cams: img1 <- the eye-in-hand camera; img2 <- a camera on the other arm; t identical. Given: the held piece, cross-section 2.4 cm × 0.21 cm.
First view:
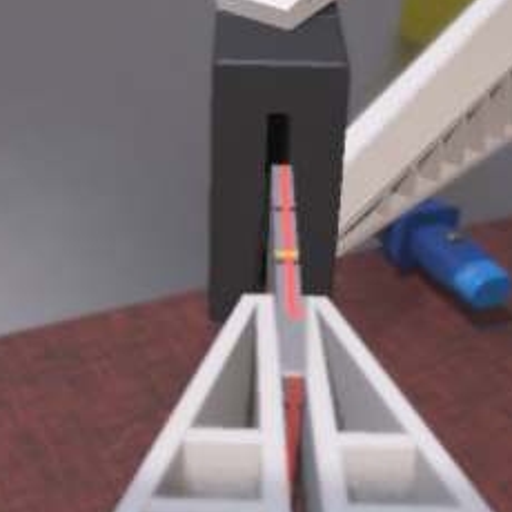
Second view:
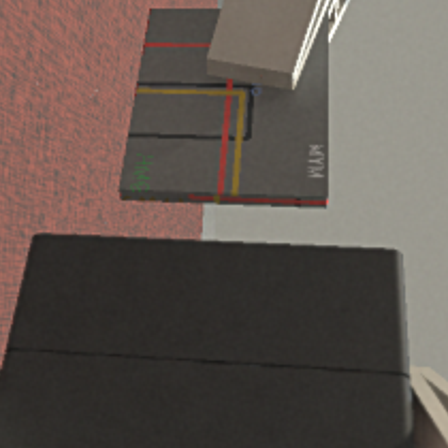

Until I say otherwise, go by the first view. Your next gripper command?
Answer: It's lined up and straight, so push it straight in.
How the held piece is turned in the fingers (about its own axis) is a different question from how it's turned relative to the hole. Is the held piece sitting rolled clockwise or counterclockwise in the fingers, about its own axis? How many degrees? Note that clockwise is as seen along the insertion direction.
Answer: 0 degrees
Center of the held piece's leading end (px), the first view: [277, 257]
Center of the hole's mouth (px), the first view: [275, 203]
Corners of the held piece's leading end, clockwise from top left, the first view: [272, 164], [291, 165], [282, 341], [264, 340]
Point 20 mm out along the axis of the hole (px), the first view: [279, 307]
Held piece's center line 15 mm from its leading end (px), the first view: [280, 347]
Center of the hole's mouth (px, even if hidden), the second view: [214, 281]
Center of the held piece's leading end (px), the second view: [221, 199]
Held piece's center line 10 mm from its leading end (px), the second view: [227, 135]
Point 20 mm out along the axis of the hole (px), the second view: [227, 141]
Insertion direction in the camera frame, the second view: [-0.12, 0.77, -0.63]
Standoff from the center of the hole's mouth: 11.1 mm
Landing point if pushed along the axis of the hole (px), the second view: [214, 281]
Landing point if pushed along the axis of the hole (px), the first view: [275, 203]
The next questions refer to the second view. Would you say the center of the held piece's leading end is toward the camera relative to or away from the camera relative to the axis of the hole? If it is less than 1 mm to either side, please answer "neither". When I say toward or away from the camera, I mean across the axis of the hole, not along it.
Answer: neither
